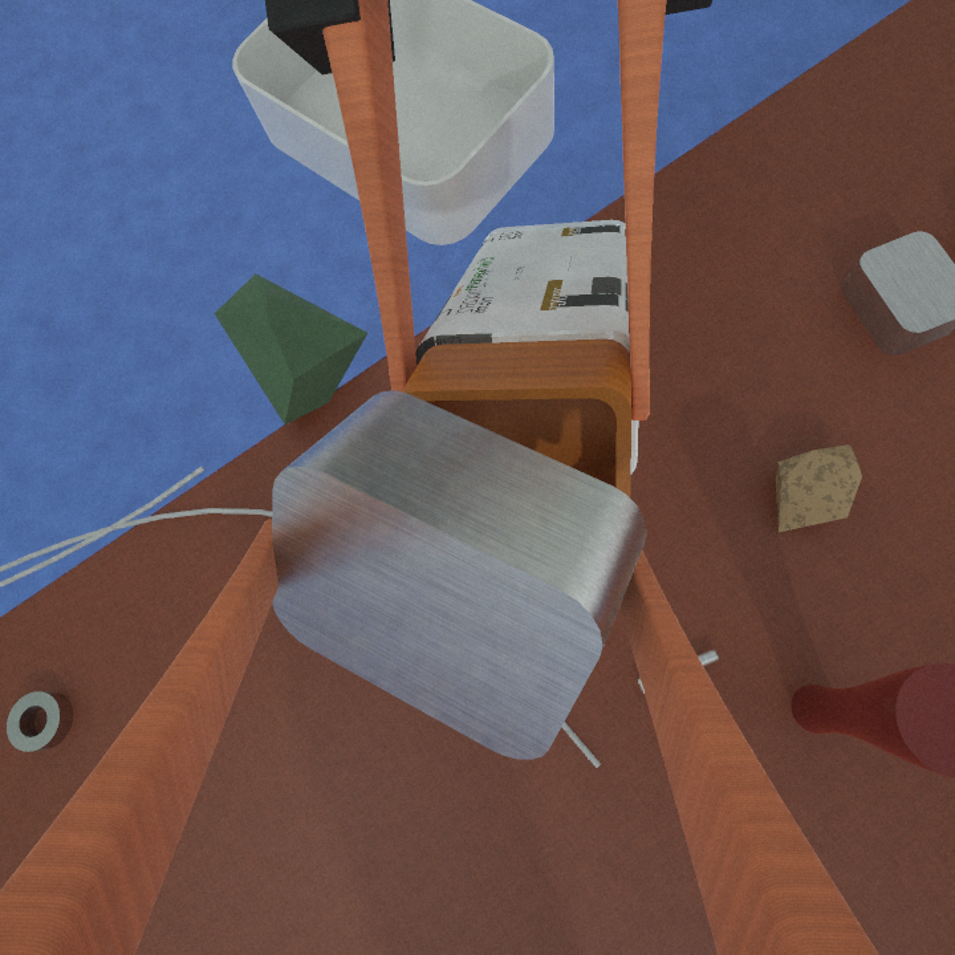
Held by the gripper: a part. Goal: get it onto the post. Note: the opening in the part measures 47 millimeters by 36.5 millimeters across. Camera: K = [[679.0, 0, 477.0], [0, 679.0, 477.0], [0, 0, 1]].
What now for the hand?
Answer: Swing the part's back end 14 deg right and 4 deg closer to the camera, pivoting on its leading end. Turn it 19 deg counterclockwise, as seen from its back end. Shift the part 2.9 mm right and 1.2 mm closer to the camera. Then guide it straight on.

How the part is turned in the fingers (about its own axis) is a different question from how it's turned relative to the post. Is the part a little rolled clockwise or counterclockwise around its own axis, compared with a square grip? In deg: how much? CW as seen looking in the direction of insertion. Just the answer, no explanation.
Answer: 9 deg clockwise

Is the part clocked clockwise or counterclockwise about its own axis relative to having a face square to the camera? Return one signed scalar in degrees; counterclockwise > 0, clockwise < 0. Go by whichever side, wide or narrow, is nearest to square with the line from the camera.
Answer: 14

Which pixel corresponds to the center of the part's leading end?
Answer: [481, 528]

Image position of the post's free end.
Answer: [513, 469]

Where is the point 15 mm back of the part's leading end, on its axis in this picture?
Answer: [442, 583]

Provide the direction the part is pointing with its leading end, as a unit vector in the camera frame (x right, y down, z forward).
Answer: [0.42, -0.53, 0.74]

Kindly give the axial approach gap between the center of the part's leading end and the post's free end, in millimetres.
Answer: 19.0

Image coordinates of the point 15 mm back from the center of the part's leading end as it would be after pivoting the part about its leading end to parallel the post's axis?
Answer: [465, 586]

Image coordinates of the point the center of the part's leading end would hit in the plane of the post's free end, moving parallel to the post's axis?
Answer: [498, 470]
